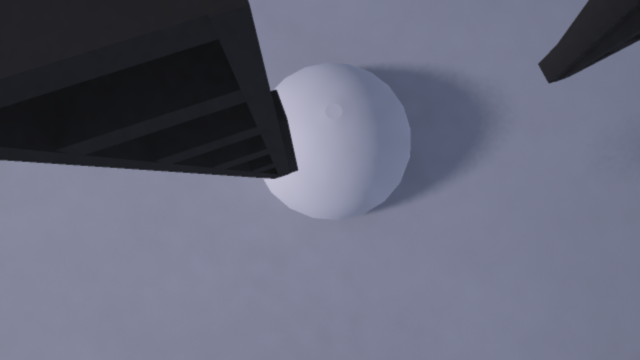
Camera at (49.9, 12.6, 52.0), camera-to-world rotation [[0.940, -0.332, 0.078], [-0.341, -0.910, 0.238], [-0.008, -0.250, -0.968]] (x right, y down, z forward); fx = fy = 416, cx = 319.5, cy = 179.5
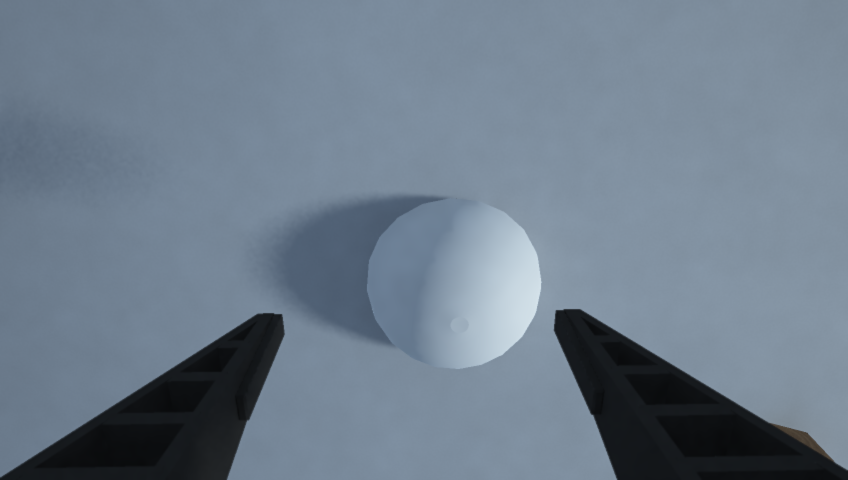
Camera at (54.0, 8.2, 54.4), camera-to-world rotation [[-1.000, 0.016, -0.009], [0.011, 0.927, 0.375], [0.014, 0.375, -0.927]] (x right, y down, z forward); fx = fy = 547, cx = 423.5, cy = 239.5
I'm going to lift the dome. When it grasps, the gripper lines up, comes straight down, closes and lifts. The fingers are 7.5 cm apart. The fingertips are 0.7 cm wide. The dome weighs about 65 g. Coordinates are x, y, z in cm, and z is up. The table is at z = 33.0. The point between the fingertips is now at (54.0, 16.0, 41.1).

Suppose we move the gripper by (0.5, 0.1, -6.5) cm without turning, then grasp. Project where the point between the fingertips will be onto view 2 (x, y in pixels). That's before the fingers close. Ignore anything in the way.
(405, 237)

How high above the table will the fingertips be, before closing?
1.6 cm

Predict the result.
A finger hits the dome on the way in.

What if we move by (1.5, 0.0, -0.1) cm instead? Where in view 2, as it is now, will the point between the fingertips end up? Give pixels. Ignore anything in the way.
(366, 320)

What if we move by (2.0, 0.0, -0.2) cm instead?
(347, 318)

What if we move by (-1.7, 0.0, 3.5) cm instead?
(499, 401)

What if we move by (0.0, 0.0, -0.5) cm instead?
(420, 313)
